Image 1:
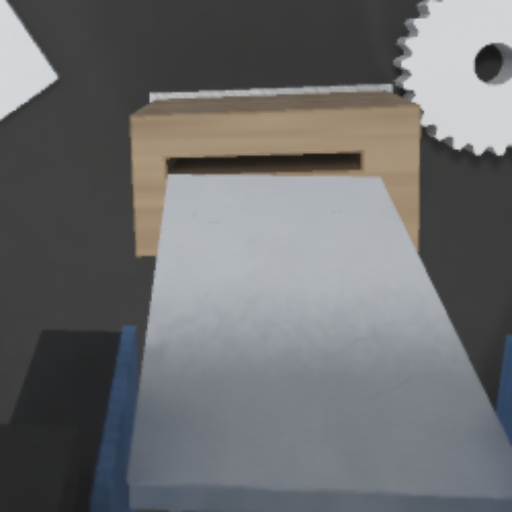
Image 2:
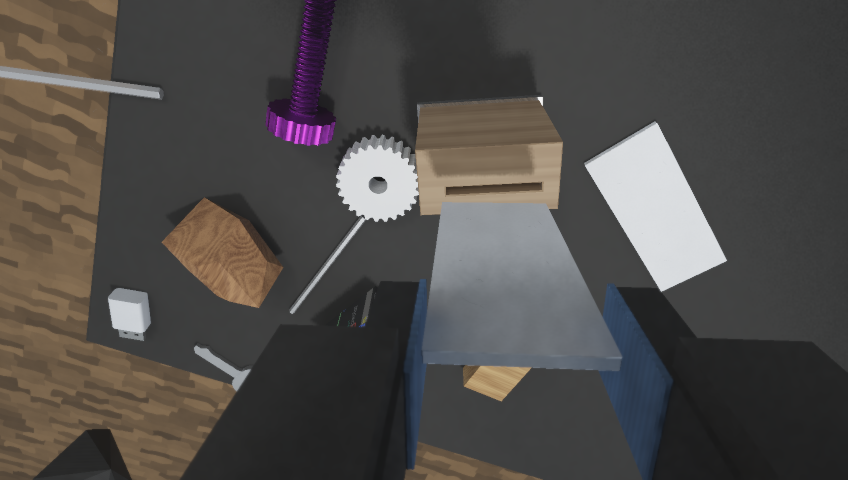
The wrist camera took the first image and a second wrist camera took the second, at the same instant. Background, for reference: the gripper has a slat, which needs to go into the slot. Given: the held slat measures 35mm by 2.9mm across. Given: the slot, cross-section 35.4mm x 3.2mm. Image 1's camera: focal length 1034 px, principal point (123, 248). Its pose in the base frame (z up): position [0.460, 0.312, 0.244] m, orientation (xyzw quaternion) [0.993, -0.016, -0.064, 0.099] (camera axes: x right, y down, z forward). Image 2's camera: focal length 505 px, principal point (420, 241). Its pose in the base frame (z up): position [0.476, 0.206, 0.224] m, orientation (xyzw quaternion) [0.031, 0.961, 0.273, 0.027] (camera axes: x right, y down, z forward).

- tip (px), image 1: (272, 183)
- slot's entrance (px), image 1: (262, 164)
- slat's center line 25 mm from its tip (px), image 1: (282, 237)
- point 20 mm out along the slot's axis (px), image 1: (263, 179)
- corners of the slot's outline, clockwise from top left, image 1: (165, 158), (361, 152), (361, 170), (166, 176)
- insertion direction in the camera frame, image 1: [0.12, -0.20, 0.97]
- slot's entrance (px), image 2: (493, 189)
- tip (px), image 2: (493, 206)
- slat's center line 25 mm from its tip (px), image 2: (497, 232)
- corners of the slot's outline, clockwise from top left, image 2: (445, 187), (542, 182), (541, 190), (446, 195)
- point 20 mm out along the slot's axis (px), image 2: (499, 215)
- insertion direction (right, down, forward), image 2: [0.04, -0.53, 0.85]
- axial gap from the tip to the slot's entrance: 0.0161 m
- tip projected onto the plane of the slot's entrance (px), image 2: (489, 186)
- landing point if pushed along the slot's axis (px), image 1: (271, 171)

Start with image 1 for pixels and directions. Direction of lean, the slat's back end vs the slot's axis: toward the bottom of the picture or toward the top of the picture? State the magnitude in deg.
10° down

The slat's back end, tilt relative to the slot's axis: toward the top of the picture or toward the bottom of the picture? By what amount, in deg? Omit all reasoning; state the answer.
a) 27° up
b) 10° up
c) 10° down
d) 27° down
c

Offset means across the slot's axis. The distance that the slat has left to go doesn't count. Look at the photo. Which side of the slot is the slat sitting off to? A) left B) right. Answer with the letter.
B

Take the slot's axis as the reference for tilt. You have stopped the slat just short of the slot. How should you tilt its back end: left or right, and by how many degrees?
Left, 2°

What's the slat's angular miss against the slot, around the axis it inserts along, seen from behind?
3 degrees clockwise

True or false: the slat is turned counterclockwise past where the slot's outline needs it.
False

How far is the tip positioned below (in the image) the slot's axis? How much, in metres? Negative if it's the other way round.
+0.0012

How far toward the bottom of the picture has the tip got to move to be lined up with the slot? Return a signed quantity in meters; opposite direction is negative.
-0.0012
